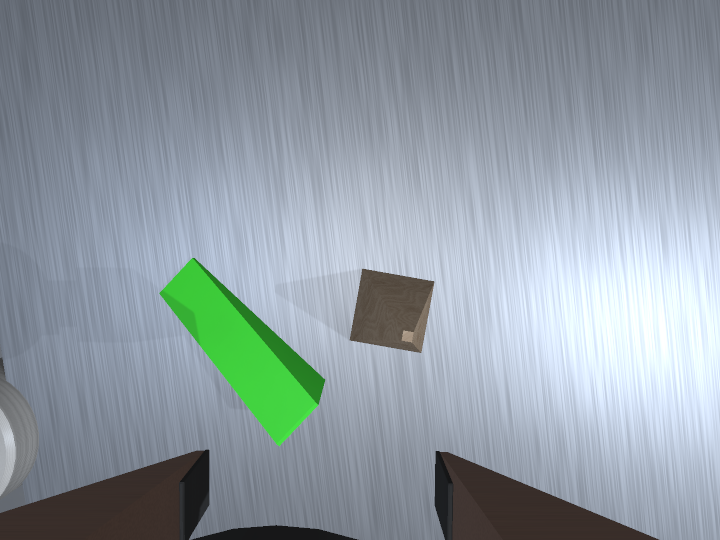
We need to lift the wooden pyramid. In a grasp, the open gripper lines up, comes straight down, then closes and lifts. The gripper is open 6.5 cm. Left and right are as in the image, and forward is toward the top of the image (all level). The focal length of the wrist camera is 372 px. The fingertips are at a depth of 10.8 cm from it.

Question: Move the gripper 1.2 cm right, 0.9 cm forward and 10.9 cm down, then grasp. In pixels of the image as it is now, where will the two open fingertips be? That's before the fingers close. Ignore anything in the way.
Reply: (304, 350) and (416, 351)

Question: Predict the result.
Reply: A finger hits the wooden pyramid on the way in.
